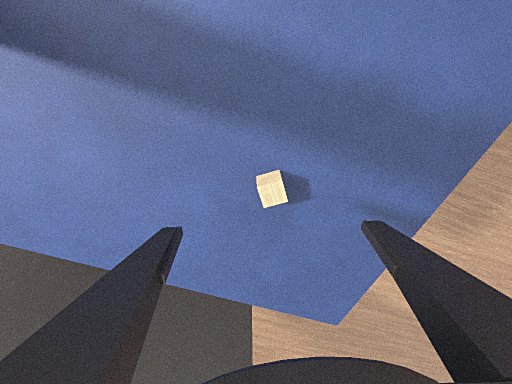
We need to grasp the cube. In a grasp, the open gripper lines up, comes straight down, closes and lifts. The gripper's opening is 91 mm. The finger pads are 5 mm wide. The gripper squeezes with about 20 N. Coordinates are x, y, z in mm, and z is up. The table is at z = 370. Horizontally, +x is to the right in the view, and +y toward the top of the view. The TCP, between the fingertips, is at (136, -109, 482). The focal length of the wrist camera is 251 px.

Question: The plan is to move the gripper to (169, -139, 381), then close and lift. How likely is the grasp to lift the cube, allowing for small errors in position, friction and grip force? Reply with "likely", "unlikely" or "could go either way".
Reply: likely
